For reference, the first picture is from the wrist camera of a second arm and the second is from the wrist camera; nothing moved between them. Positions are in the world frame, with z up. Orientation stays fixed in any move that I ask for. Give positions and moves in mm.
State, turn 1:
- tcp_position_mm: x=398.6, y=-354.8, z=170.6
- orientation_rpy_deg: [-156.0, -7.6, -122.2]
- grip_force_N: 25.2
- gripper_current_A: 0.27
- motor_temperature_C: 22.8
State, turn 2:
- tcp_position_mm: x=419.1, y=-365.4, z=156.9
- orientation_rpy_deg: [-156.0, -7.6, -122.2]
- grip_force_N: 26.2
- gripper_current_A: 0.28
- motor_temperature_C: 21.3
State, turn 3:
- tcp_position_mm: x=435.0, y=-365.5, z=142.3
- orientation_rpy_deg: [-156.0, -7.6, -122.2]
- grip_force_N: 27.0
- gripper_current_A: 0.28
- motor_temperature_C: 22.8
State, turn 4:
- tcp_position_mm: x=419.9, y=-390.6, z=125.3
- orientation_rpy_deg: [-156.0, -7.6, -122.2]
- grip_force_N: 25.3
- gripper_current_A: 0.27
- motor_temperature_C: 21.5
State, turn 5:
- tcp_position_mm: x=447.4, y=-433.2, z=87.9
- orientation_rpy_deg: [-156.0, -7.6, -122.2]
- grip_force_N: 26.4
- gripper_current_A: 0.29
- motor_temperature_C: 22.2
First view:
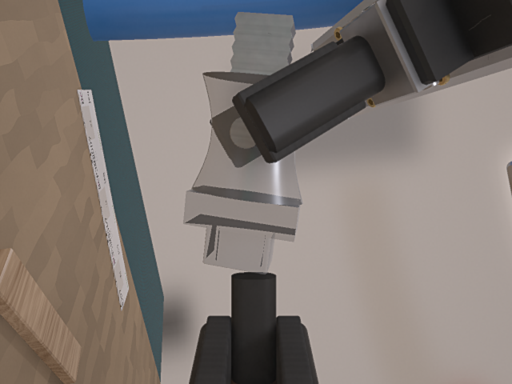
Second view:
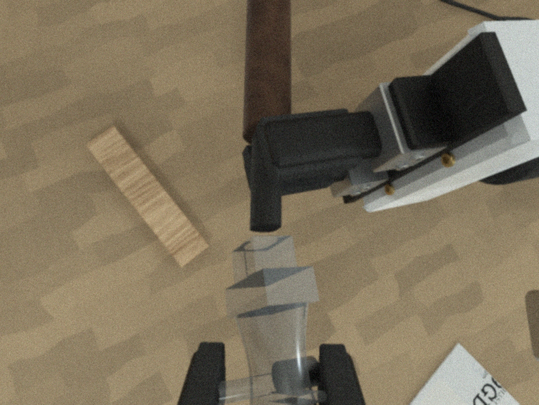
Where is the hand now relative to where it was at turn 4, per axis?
x=27.5, y=-42.6, z=-37.4
